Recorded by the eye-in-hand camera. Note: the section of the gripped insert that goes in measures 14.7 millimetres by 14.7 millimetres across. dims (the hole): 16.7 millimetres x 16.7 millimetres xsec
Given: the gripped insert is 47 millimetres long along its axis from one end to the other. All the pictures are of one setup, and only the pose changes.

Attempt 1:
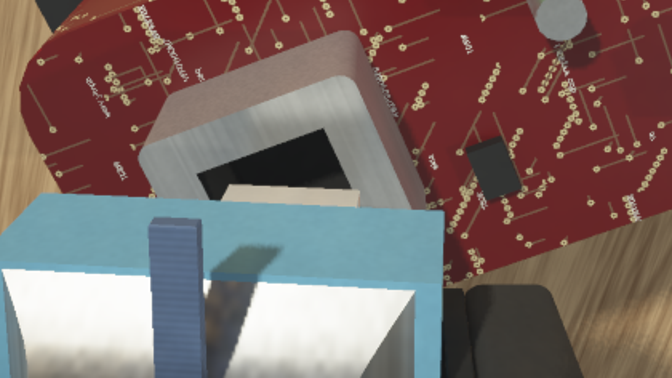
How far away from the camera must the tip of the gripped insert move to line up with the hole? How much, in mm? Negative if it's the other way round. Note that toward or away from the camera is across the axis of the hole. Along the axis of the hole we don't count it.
1
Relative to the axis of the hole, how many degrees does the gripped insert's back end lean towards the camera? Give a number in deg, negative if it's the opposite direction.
5
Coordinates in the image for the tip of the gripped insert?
[296, 244]

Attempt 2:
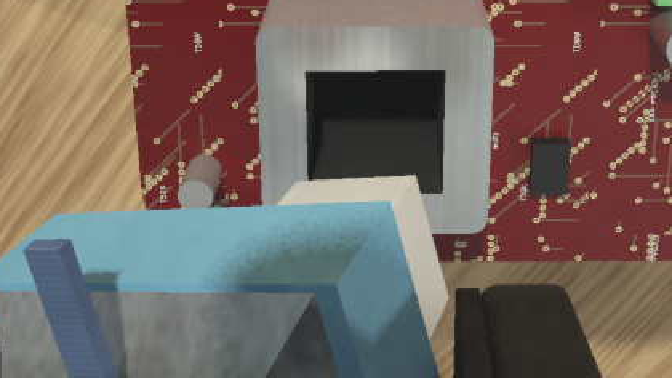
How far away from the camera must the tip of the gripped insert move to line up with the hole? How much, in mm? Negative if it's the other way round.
-6
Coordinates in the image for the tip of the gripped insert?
[373, 234]

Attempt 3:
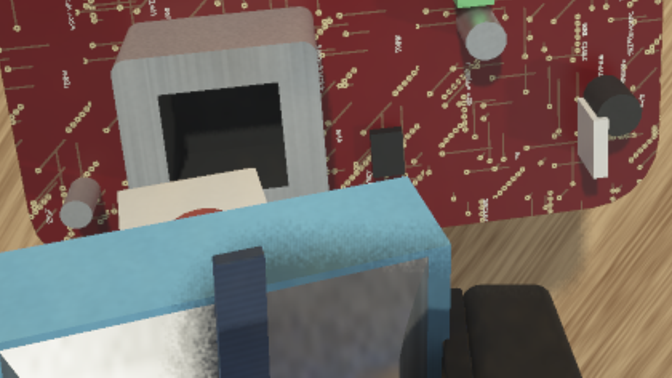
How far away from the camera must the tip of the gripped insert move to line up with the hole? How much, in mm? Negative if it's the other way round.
4
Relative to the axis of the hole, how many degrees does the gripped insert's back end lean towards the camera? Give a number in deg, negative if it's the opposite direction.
2
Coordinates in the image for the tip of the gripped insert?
[191, 234]

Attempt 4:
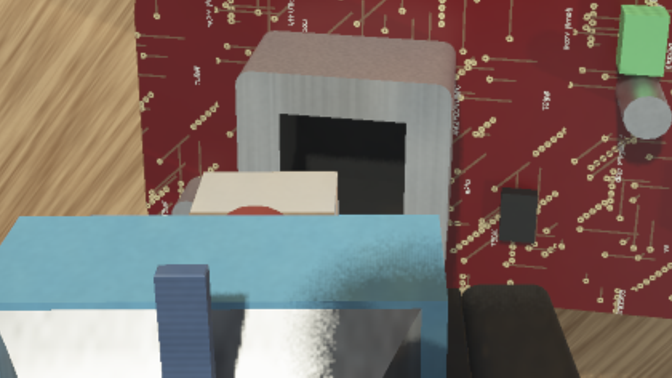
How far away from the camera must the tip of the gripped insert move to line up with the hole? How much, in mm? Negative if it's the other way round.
2
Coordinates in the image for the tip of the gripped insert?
[273, 226]

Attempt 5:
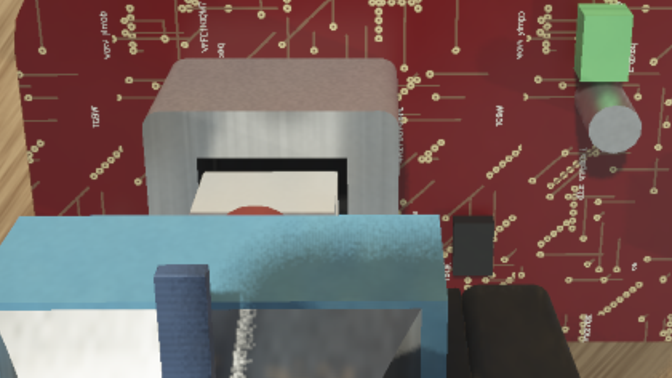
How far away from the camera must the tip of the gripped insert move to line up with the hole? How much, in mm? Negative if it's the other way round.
0
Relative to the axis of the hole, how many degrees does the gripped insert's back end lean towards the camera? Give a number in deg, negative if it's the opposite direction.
0
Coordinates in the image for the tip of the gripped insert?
[273, 226]

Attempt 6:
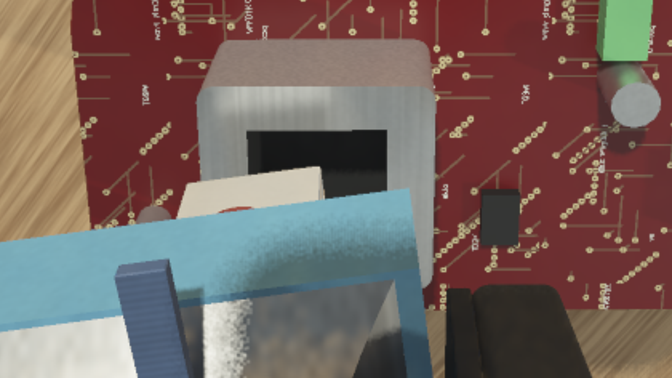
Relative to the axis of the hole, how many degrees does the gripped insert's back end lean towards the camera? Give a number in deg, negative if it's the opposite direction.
1
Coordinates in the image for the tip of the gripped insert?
[264, 228]
